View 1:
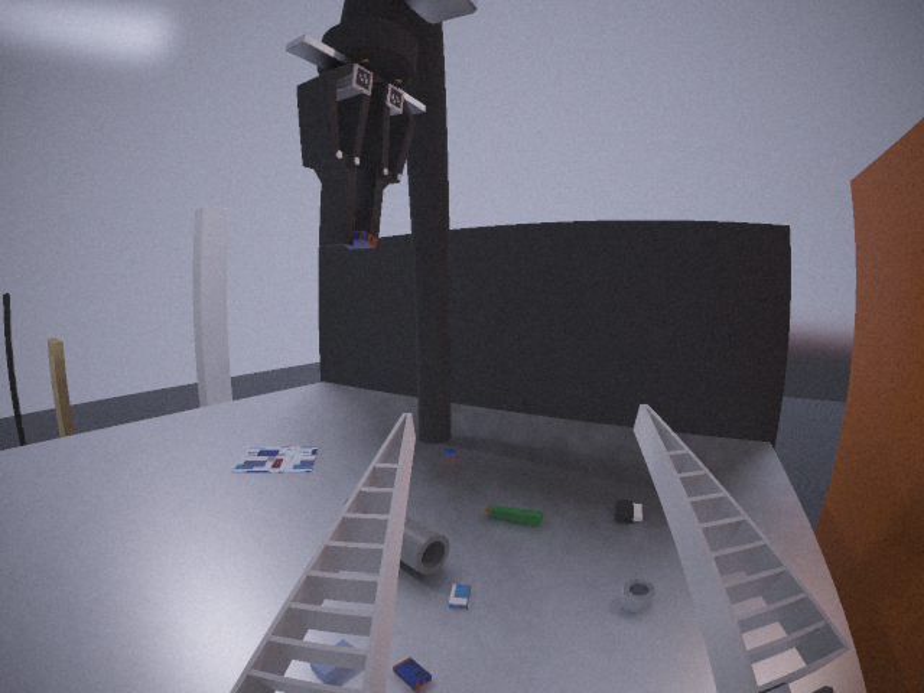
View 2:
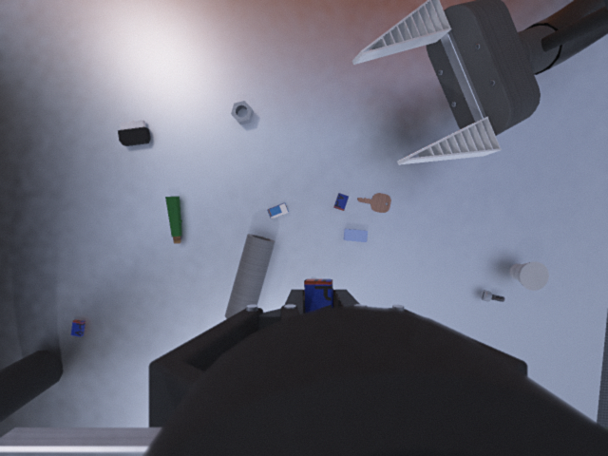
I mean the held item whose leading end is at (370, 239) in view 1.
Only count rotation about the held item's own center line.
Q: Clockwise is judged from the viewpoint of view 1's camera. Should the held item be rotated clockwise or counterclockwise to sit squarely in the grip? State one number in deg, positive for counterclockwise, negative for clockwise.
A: +14
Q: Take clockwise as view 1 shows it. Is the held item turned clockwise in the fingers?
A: Yes
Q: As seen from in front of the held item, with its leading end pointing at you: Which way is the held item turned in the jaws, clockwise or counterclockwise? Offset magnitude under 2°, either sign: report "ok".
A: Clockwise
